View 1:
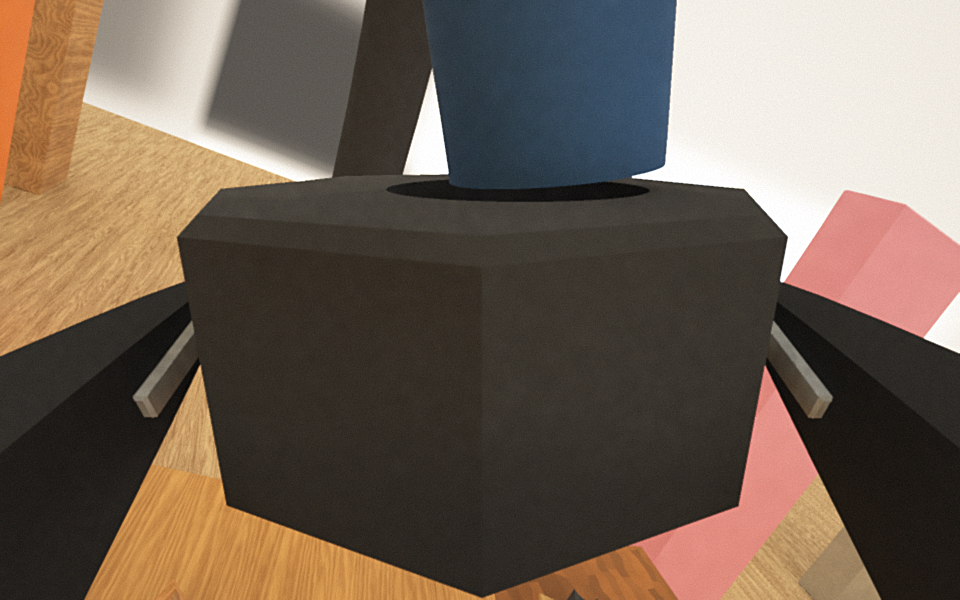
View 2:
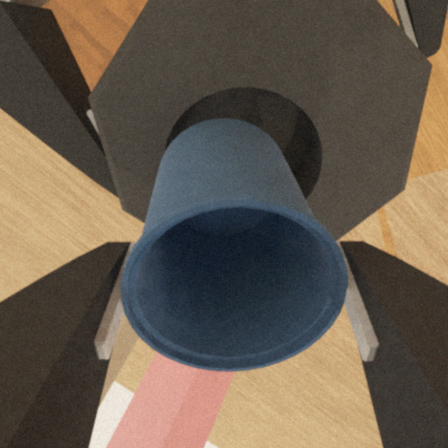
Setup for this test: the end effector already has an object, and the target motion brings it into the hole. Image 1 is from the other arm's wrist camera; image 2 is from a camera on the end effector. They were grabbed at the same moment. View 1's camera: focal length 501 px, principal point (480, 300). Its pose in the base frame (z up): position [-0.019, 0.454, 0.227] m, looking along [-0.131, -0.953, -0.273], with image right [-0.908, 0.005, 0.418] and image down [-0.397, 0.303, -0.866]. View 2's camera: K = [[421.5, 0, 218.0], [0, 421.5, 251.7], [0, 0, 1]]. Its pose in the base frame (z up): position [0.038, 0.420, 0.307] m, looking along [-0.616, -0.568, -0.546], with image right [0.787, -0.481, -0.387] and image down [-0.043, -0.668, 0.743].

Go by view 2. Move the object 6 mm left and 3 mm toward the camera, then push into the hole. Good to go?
Not yet. That move goes the wrong way. Swing the object's tail end 4° left and 5° away from the camera, pivoting on its leading end. Move the object 6 mm right and 3 mm toward the camera. Then guide it straight in.
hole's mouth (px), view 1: (515, 187)
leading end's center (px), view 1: (553, 171)
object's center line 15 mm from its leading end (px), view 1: (549, 75)
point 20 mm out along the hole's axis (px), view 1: (518, 58)
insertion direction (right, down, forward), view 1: [0.00, 0.95, 0.30]
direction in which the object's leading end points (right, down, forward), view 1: [0.10, 0.93, 0.35]
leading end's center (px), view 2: (222, 182)
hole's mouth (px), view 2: (242, 166)
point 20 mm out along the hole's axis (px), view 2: (244, 208)
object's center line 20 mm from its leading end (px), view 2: (226, 219)
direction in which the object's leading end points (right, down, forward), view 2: [-0.04, -0.59, 0.81]
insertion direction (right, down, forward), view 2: [0.02, -0.66, 0.75]
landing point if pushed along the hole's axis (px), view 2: (222, 177)
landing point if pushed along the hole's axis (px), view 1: (553, 186)
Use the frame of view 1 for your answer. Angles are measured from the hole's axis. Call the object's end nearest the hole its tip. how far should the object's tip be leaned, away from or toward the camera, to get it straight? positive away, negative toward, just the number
-3°
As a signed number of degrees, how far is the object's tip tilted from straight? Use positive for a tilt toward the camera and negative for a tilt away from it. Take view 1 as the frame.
-3°
